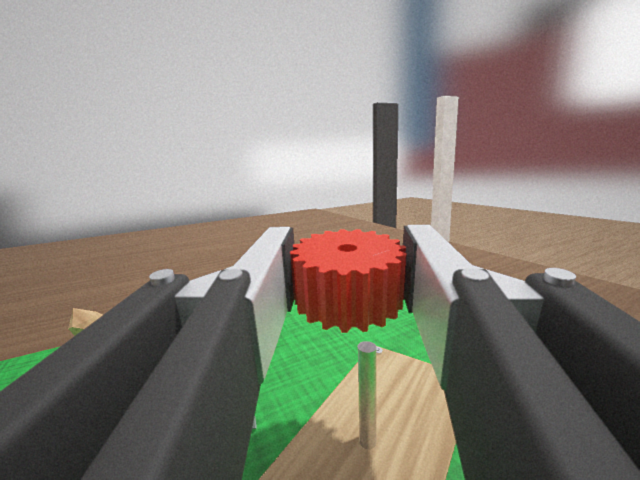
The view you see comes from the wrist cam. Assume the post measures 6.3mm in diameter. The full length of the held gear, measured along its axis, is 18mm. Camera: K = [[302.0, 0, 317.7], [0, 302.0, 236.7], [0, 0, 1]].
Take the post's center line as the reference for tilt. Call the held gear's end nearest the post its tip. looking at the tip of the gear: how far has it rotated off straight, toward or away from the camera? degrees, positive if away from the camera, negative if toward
+6°
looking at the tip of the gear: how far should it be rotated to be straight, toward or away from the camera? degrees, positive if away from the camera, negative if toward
-6°
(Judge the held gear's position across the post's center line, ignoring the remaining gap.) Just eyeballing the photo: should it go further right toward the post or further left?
It should go further right.
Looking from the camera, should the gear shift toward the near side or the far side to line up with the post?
Near side
